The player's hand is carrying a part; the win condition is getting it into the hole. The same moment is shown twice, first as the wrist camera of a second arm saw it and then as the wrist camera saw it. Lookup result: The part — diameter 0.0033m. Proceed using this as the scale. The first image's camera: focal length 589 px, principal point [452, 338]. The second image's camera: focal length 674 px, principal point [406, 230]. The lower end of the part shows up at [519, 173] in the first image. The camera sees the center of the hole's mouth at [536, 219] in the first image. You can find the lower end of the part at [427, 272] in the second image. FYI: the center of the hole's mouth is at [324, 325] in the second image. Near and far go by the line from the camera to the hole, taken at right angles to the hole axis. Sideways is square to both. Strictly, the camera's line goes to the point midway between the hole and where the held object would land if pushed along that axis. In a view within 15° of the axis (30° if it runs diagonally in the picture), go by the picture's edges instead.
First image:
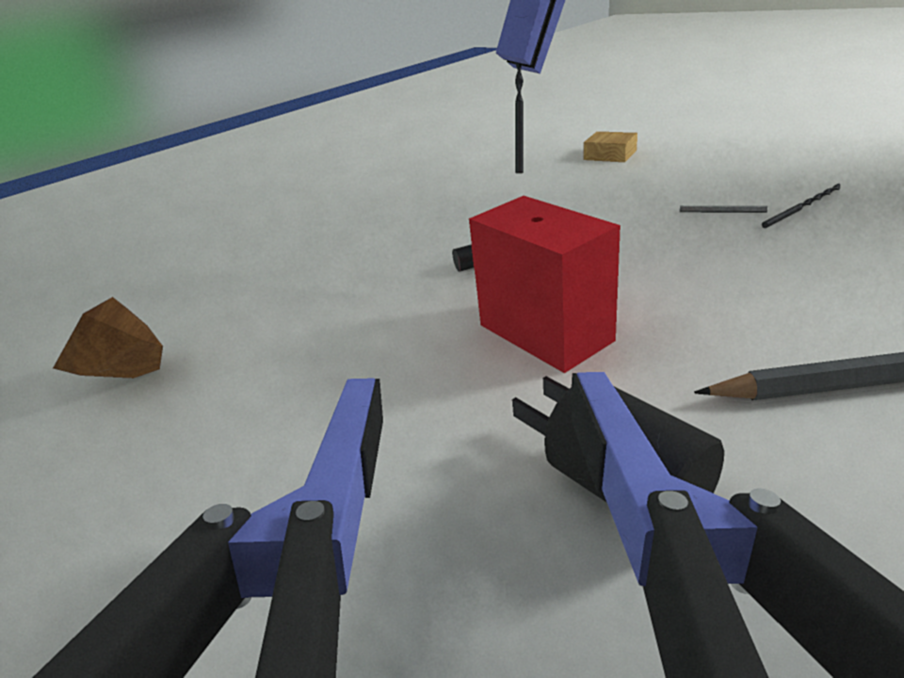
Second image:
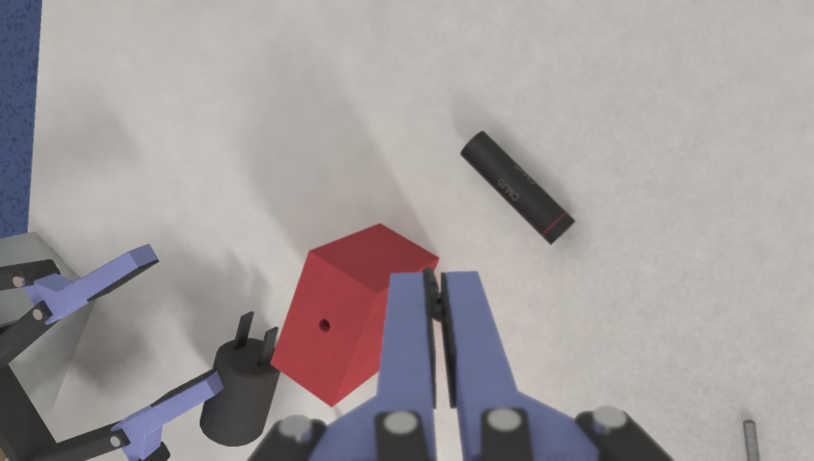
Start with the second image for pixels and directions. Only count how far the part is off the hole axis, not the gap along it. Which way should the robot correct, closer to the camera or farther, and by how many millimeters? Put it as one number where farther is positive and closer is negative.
+43.0 mm

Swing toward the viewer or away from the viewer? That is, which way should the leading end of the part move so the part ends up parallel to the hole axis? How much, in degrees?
28 deg toward

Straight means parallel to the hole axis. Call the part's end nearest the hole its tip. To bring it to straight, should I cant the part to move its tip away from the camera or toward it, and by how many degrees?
Tip toward the camera, 28°
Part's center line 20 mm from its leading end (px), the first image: [519, 120]
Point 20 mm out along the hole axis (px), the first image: [534, 160]
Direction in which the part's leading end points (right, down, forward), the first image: [0.01, 0.99, 0.10]
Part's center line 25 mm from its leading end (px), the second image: [431, 286]
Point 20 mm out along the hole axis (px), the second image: [284, 347]
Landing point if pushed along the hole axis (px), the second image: [430, 270]
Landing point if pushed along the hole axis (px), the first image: [519, 177]

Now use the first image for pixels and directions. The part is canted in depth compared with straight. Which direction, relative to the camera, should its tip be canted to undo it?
Away from the camera
